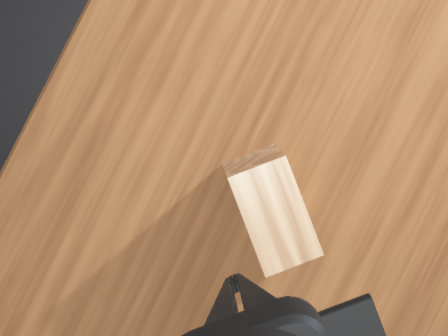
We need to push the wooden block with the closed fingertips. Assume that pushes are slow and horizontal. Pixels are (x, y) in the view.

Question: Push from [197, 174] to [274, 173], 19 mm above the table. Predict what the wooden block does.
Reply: It slides, and turns clockwise by about 50° (seen from above).
